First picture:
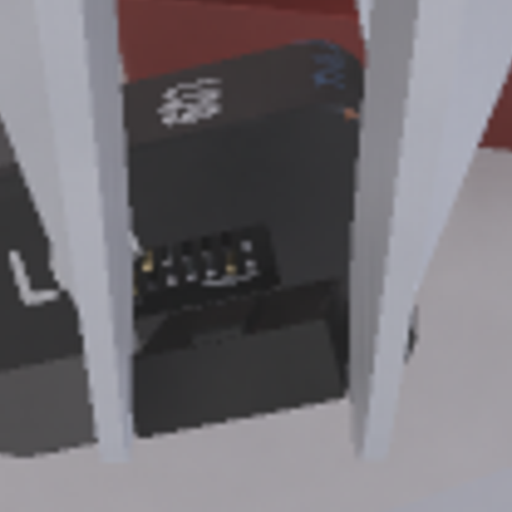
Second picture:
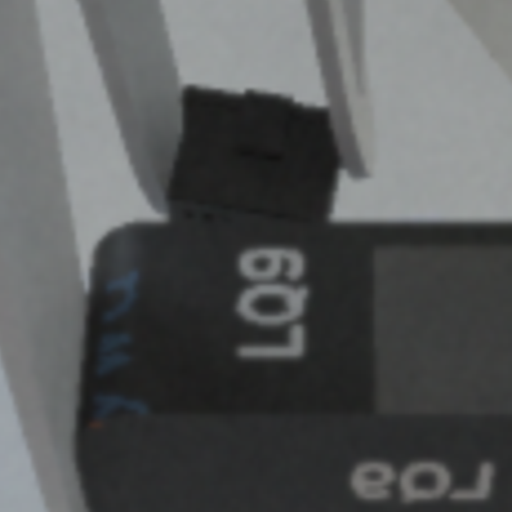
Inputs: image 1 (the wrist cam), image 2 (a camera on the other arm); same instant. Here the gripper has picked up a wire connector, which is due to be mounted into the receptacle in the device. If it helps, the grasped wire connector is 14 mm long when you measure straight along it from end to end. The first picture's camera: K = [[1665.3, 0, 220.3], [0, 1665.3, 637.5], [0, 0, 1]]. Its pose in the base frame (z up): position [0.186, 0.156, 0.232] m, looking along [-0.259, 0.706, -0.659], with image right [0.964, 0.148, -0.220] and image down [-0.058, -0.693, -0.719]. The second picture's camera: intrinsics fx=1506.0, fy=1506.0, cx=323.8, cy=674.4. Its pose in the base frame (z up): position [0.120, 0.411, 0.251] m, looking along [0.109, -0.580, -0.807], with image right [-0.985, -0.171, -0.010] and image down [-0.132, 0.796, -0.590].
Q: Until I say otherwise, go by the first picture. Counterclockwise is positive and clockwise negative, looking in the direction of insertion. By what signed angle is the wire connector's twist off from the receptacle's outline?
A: +3°
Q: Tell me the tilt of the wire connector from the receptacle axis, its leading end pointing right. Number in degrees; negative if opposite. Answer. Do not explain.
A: +11
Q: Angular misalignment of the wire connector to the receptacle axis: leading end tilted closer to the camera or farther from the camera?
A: farther
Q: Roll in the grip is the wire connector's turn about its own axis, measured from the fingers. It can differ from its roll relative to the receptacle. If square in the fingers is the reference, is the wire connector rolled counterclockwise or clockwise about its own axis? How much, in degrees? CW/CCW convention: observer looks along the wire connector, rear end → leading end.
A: 16° counterclockwise
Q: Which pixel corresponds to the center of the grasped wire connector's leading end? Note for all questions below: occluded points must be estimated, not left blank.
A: [261, 328]
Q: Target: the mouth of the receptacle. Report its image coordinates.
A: [188, 274]
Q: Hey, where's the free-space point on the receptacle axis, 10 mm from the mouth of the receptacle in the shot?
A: [185, 315]
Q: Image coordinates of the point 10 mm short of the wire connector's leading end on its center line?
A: [239, 364]
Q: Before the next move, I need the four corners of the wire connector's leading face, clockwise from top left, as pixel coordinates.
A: [165, 313], [342, 274], [359, 343], [184, 379]
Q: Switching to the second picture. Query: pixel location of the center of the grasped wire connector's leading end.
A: [245, 229]
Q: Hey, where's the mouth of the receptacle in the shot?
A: [310, 313]
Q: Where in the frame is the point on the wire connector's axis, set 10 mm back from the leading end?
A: [262, 152]
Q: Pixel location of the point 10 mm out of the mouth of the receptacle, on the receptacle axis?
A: [310, 238]
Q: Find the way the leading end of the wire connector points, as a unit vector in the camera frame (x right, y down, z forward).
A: [-0.17, 0.93, -0.33]
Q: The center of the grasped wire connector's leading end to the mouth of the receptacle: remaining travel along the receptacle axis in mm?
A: 12.9 mm
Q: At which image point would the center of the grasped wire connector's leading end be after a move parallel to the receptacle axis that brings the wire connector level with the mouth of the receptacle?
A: [242, 324]
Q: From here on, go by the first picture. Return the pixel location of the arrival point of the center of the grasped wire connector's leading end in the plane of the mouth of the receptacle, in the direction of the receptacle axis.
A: [260, 274]
